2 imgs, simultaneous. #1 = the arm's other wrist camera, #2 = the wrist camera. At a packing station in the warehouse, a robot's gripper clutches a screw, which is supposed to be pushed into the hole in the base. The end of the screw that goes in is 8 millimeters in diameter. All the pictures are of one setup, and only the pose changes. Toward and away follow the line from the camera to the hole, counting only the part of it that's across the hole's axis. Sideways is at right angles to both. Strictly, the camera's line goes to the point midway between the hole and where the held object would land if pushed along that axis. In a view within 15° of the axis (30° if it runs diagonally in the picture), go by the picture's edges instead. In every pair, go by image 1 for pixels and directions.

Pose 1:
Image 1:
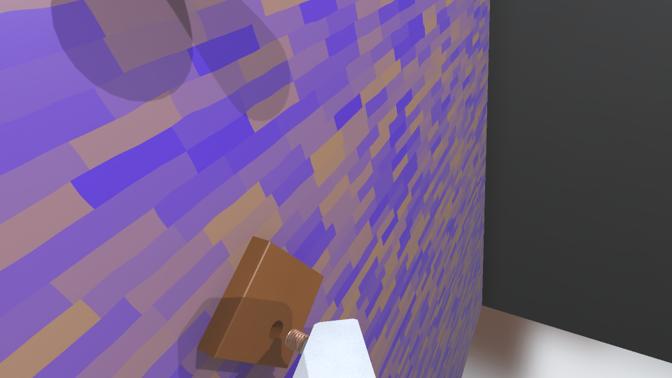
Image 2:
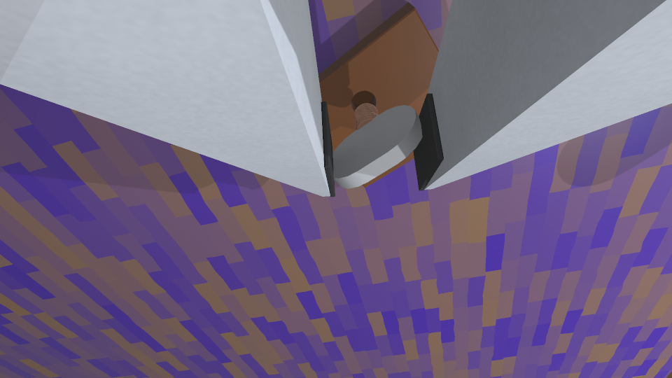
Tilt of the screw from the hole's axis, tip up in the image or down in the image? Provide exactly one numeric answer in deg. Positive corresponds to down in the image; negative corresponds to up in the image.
0
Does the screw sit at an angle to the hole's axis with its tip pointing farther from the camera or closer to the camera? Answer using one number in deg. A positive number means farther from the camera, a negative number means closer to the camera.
0
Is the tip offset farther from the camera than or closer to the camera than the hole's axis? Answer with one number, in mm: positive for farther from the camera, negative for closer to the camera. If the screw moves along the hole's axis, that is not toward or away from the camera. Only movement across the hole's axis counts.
0
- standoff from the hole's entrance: 9 mm

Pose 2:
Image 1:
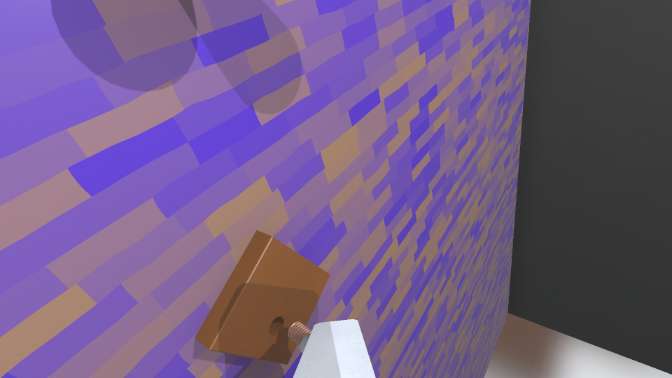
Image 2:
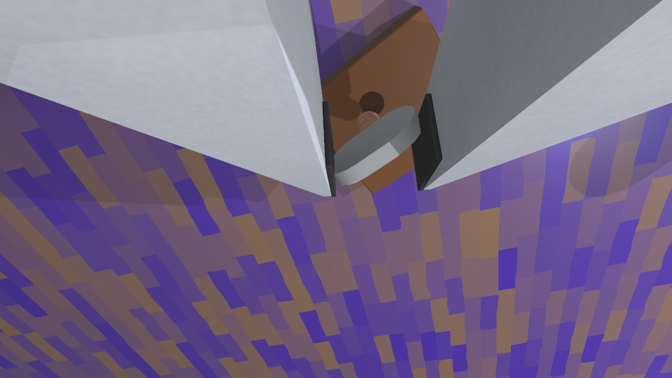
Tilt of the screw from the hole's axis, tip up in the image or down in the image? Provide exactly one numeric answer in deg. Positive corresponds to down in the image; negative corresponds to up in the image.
-4
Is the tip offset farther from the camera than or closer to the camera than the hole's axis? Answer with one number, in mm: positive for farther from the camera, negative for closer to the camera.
3
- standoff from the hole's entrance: 7 mm

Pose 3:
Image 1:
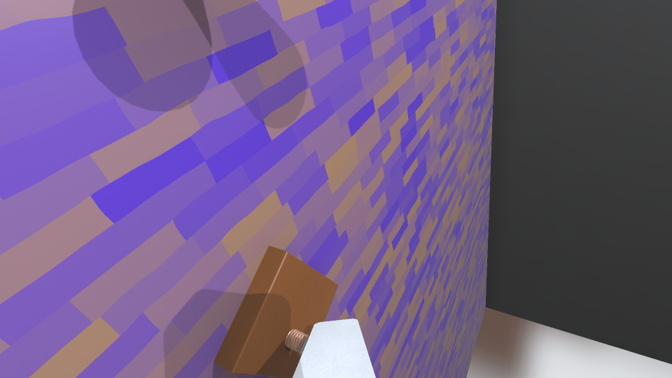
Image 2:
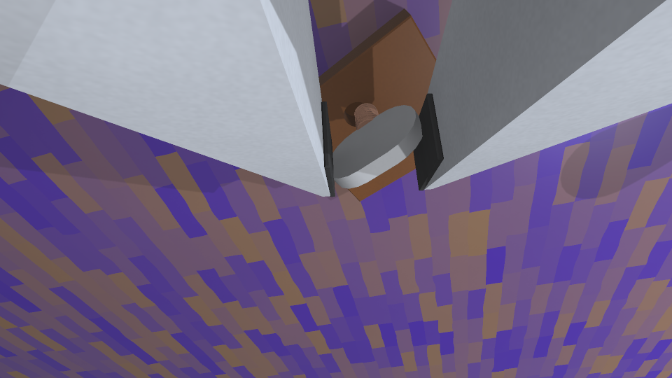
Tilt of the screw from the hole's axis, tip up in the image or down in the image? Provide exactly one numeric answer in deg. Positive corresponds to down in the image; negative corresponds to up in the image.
0
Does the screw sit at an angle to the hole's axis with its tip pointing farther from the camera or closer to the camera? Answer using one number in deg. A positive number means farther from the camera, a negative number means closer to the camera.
0
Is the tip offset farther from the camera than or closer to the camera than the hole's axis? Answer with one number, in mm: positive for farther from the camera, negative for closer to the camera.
-3
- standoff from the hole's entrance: 0 mm
